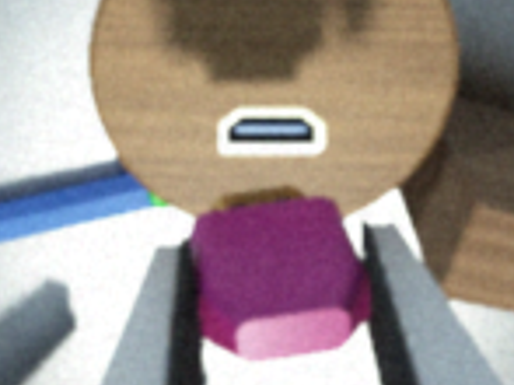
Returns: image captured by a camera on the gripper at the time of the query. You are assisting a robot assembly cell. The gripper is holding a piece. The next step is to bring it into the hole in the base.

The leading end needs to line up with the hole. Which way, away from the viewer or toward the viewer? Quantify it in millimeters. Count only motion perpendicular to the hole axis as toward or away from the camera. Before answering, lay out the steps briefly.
Leading end at (257, 203), hole at (271, 131)
Gap along the axis ≈ 19.7 mm
Pushed straight in, it lands at (254, 146)
Its miss has a component of 13.9 px away from the viewer
Scale that way ≈ 5.61 px/mm
Offset = 13.9 / 5.61 = 2.5 mm
Final answer: toward, 2.5 mm
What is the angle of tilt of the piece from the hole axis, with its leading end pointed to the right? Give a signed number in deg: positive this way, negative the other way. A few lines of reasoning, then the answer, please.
Leading end at (257, 203)
30 mm back along its center line: (290, 321)
If it were straight, that would be at (265, 323)
The difference has a component of 24.2 px to the right
At about 8.69 px/mm, that's 24.2 / 8.69 = 2.8 mm
Its rear end leans asin(2.8 / 30) = 5° that way, so its leading end points to the left
Final answer: -5
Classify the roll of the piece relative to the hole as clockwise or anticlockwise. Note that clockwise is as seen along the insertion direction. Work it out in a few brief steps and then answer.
Across its leading end, its midline runs from (209, 209) to (305, 196)
Matched to the hole, that would run from (209, 205) to (306, 200)
So it's rolled about 6° anticlockwise
Final answer: anticlockwise
